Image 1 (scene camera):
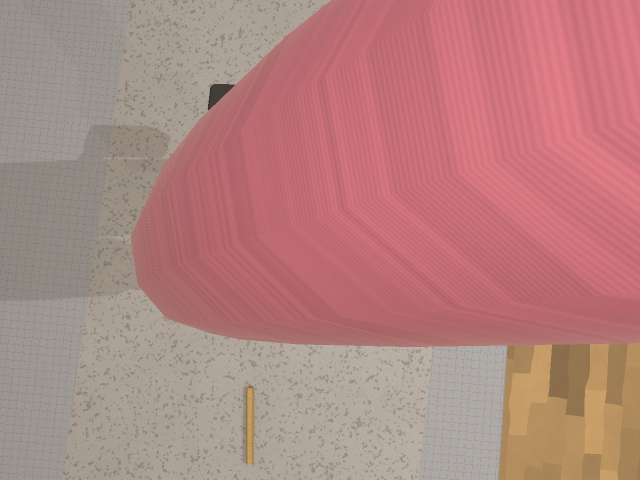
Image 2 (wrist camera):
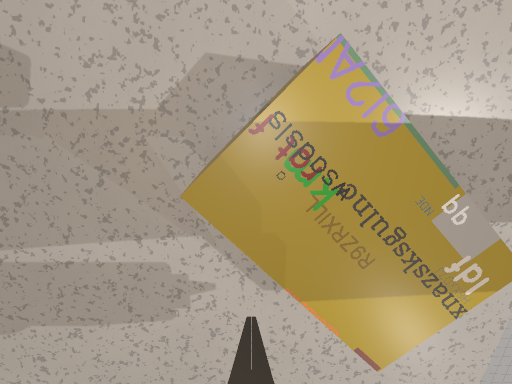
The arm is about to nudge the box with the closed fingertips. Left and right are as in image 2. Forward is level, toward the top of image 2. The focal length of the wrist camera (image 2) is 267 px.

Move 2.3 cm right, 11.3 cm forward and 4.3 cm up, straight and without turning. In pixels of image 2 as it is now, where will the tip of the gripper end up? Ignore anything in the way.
[330, 98]

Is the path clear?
No

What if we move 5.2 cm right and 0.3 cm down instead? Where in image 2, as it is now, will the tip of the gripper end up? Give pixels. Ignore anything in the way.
[343, 314]

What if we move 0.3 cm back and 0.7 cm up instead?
[251, 333]

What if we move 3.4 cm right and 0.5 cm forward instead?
[312, 311]

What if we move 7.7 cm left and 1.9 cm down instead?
[127, 297]
